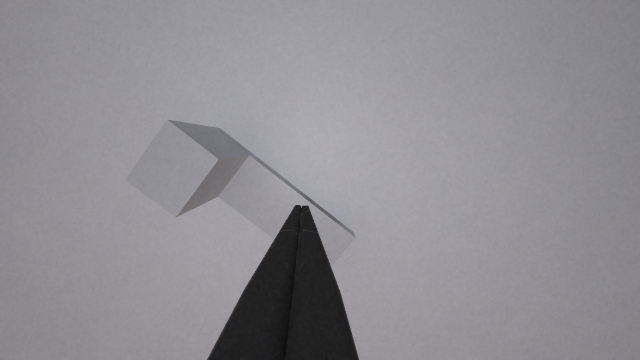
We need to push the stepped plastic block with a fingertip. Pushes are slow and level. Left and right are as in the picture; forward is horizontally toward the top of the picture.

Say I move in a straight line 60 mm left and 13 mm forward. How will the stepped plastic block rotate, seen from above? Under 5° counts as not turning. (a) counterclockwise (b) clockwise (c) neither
c

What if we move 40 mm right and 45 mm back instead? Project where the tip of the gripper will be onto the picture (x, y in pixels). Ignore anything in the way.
[377, 298]

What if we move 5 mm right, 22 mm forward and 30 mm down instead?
[313, 168]
